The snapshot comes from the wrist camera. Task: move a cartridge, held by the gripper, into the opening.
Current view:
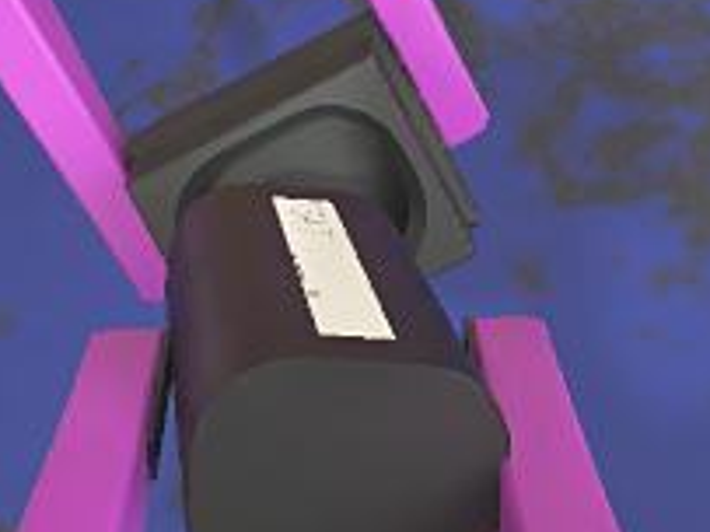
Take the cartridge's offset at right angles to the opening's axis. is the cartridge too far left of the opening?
yes
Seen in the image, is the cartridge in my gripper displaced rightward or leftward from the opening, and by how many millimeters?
Leftward, 1 mm
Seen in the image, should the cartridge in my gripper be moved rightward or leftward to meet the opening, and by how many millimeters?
Rightward, 1 mm
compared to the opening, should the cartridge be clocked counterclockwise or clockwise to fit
counterclockwise
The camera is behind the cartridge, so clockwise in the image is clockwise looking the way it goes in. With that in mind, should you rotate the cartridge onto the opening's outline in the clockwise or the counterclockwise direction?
Rotate it in the counterclockwise direction.
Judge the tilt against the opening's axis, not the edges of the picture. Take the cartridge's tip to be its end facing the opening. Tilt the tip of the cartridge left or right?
Right
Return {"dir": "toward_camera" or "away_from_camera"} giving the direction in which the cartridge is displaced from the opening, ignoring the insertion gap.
{"dir": "toward_camera"}
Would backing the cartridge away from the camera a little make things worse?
No
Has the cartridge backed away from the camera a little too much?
No
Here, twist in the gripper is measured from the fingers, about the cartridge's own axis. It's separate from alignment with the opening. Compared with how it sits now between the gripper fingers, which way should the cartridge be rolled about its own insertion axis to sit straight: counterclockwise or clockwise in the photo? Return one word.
counterclockwise
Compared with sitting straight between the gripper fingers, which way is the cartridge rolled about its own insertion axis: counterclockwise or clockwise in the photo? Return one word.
clockwise
